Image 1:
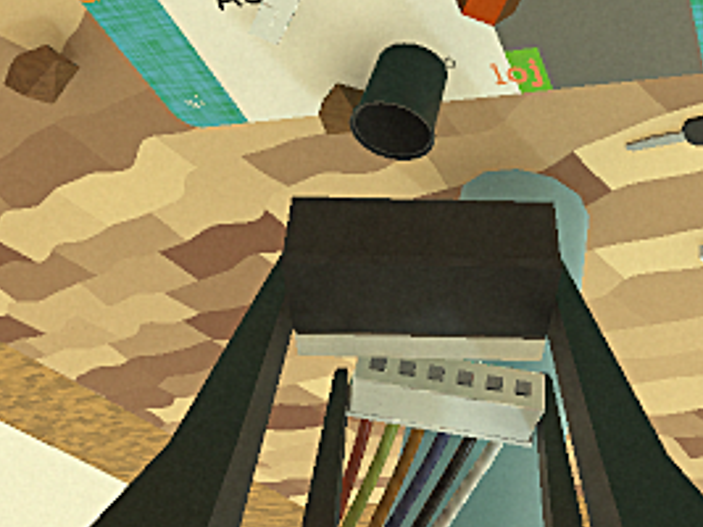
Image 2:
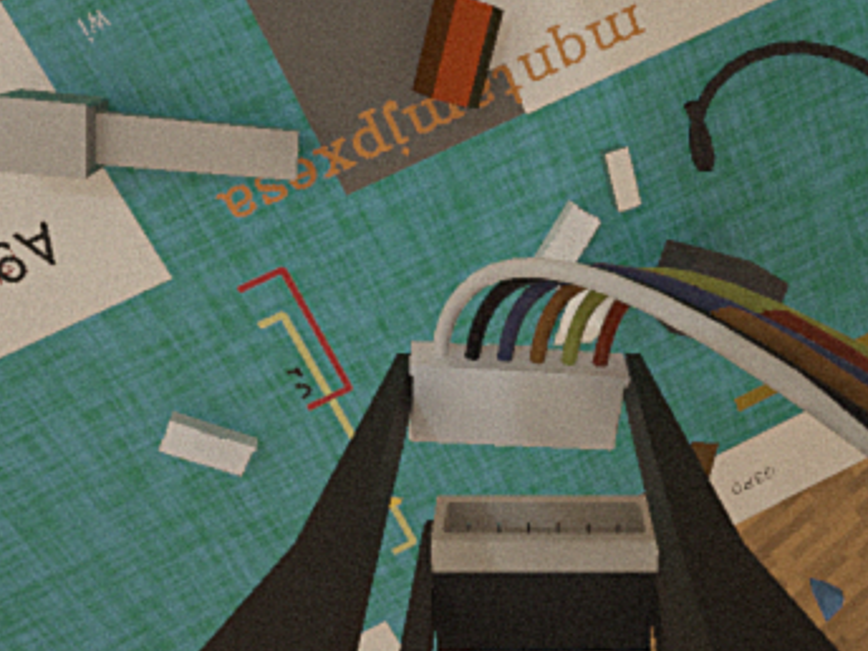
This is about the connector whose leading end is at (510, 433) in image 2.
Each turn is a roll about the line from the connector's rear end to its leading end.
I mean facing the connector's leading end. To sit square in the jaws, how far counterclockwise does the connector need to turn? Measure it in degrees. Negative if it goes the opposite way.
6
